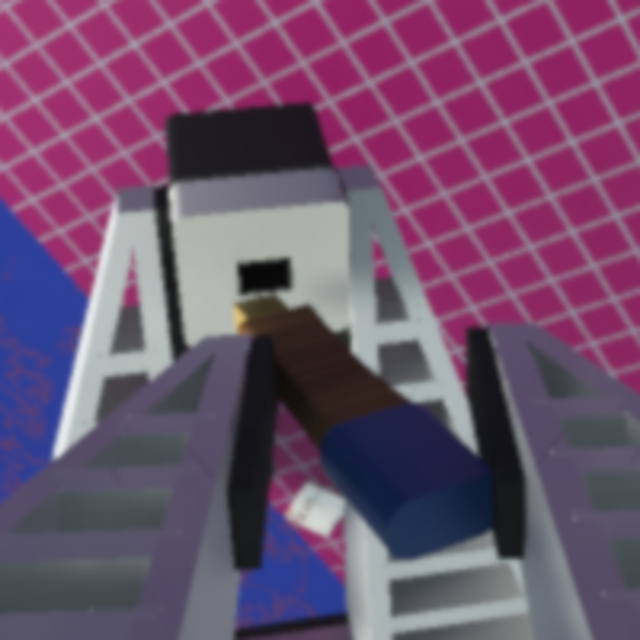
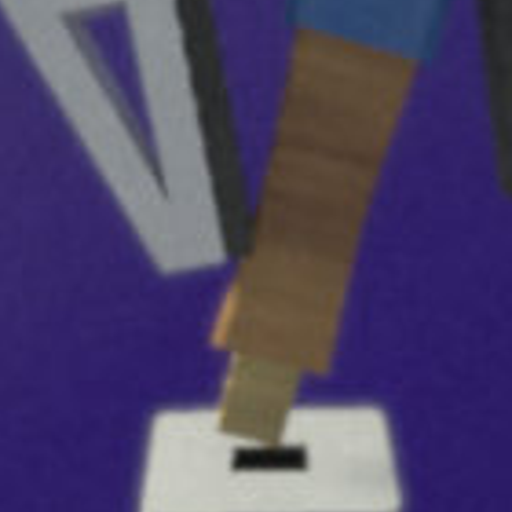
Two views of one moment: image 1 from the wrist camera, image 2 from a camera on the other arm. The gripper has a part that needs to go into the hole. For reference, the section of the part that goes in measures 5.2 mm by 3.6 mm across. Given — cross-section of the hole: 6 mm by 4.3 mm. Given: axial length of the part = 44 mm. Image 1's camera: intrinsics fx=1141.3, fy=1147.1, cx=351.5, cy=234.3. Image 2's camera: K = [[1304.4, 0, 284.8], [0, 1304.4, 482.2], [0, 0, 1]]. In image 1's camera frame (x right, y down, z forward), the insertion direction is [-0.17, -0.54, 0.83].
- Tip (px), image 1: (254, 311)
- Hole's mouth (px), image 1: (265, 276)
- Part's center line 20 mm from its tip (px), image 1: (326, 388)
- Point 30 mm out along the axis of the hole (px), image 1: (298, 453)
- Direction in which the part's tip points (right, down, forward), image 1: [-0.44, -0.33, 0.83]
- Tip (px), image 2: (247, 434)
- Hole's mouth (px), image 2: (269, 458)
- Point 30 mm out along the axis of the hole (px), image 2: (261, 91)
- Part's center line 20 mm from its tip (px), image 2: (316, 190)
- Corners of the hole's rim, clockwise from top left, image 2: (234, 447), (304, 445), (306, 469), (233, 471)
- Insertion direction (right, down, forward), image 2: [0.01, 0.88, 0.48]
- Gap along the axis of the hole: 3.5 mm
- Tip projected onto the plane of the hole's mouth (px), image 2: (249, 471)
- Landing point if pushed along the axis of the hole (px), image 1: (251, 294)
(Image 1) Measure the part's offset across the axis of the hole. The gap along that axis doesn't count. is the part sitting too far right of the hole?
no
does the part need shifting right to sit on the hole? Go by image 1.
yes
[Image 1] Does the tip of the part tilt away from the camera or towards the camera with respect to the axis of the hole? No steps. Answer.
Away
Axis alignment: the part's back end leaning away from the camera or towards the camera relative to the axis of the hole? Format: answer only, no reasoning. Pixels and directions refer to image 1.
Towards
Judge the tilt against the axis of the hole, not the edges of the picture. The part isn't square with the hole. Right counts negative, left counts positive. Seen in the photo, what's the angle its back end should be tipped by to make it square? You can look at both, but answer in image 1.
17°
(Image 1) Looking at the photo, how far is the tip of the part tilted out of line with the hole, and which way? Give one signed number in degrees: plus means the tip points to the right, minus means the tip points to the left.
-17°
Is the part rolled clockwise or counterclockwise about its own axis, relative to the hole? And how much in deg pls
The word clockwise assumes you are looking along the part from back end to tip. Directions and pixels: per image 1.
1° clockwise
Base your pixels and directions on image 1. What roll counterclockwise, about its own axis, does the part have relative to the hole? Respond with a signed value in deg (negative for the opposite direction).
-1
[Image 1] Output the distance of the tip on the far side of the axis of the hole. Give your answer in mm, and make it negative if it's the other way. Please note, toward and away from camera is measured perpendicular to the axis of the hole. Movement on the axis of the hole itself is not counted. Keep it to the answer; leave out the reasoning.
2.1
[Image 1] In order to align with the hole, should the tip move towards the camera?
Yes
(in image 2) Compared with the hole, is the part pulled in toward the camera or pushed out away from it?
Pulled in
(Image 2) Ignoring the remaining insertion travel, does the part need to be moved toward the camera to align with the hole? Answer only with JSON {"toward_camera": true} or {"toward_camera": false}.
{"toward_camera": false}
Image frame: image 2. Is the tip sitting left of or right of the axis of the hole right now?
Left
